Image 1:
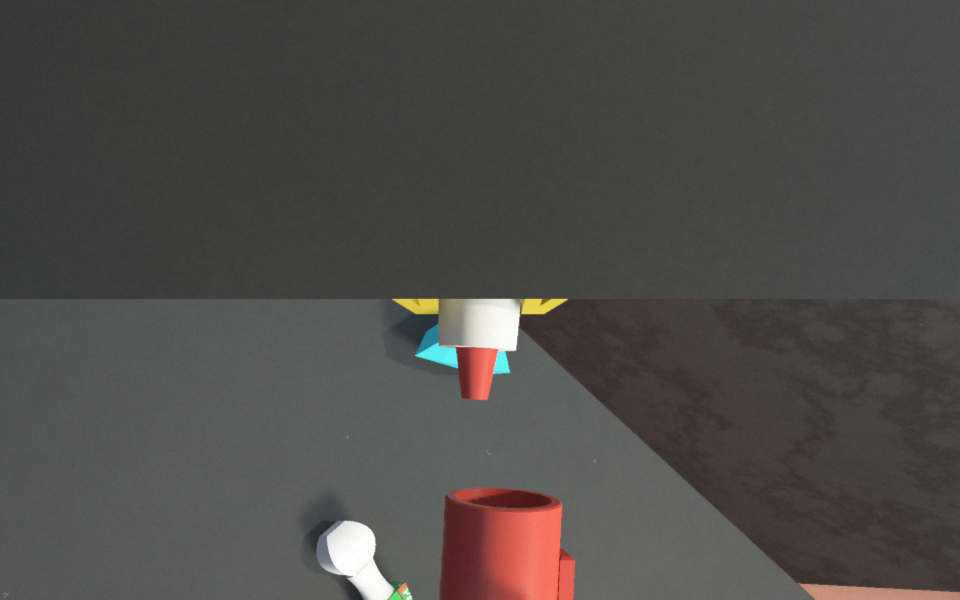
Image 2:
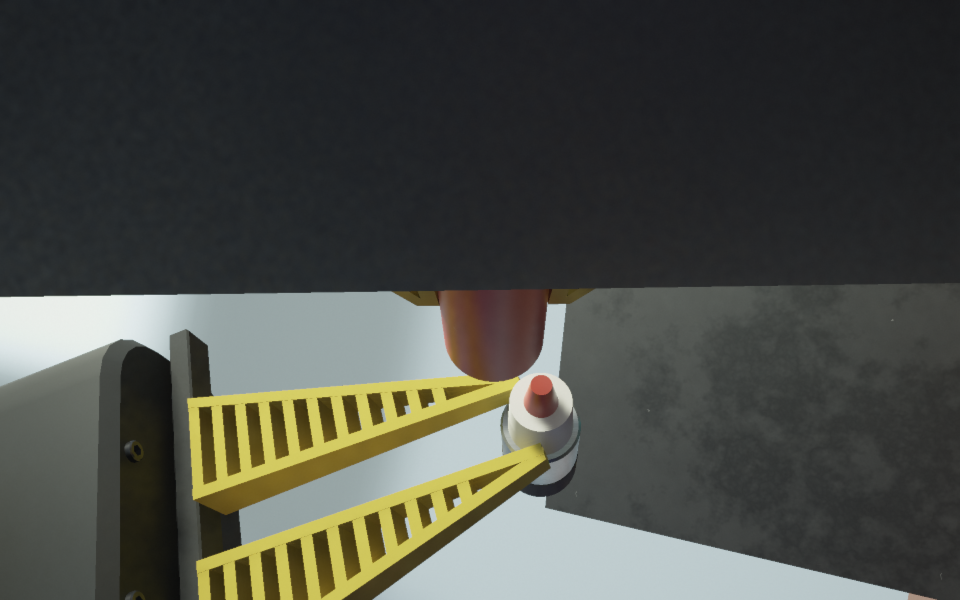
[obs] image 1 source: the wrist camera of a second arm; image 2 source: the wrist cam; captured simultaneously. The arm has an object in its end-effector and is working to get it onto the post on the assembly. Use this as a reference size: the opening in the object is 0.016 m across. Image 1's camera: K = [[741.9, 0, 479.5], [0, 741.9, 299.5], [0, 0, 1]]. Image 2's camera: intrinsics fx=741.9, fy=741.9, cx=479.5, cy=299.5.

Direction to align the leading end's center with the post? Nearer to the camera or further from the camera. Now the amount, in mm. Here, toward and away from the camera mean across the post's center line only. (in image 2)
nearer, 3.4 mm
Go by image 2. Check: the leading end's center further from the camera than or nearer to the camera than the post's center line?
further
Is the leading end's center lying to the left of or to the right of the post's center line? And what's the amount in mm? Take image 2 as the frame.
left, 9.1 mm
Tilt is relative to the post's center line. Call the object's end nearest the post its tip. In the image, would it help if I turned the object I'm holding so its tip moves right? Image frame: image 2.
Yes
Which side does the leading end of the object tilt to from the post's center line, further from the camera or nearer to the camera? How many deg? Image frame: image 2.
0 deg
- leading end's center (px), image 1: (503, 497)
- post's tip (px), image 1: (474, 398)
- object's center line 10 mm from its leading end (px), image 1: (499, 559)
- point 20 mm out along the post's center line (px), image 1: (468, 514)
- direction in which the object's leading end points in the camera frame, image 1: [0.06, -1.00, 0.07]
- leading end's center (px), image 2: (494, 337)
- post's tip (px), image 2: (541, 384)
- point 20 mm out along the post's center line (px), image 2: (542, 341)
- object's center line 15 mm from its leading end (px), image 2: (493, 298)
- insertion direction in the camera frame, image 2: [0.06, 0.51, 0.86]
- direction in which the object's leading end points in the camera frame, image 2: [0.02, 0.51, 0.86]
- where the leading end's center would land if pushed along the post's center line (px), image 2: (497, 371)
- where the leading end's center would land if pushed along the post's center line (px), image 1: (507, 401)
